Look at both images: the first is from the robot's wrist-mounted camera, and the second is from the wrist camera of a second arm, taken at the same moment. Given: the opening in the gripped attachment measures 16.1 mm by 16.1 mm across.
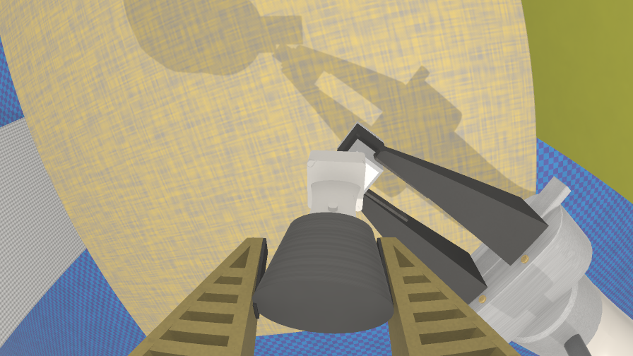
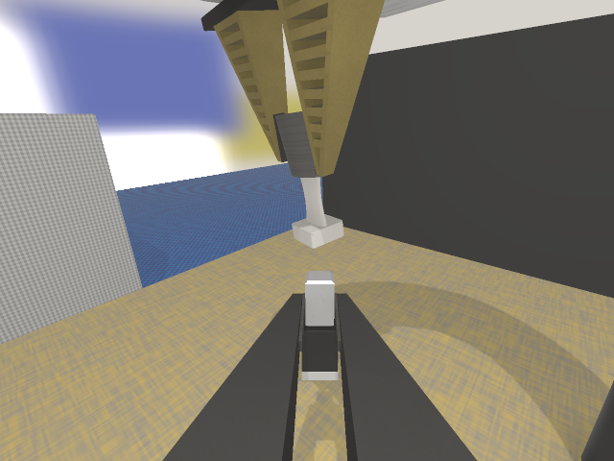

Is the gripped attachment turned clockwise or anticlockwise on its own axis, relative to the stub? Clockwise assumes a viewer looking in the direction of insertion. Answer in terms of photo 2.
anticlockwise
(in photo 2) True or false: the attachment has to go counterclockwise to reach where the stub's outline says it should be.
False.
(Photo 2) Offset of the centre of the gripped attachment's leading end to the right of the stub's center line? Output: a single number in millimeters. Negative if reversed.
-1
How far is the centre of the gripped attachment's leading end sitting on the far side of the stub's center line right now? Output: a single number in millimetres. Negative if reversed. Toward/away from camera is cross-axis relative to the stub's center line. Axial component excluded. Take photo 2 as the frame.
+11
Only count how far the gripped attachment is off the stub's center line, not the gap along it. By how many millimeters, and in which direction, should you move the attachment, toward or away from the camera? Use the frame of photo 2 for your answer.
11 mm toward the camera
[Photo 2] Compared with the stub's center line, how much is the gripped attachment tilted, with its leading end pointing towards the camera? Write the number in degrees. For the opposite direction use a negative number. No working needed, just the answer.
-7
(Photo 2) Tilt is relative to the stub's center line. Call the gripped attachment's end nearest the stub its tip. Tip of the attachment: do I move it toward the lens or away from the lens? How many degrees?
Toward the lens, 7°
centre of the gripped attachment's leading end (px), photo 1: (336, 174)
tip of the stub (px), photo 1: (360, 174)
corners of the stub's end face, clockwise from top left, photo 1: (357, 156), (378, 172), (362, 192), (341, 177)
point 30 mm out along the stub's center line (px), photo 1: (359, 202)
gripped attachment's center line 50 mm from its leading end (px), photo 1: (326, 267)
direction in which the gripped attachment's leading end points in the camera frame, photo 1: [0.11, -0.52, 0.85]
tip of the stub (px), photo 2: (319, 275)
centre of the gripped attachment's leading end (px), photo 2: (318, 237)
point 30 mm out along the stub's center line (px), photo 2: (319, 220)
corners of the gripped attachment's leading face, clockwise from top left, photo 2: (293, 238), (323, 226), (345, 235), (313, 249)
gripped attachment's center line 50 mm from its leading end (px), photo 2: (304, 143)
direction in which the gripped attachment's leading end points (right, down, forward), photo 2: [0.13, 0.92, 0.38]
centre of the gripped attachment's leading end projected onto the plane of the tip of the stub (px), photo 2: (318, 267)
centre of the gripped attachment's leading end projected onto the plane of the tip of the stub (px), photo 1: (339, 161)
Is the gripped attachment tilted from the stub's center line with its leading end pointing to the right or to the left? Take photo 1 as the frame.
left
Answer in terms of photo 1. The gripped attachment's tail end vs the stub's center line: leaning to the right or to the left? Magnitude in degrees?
right, 2°
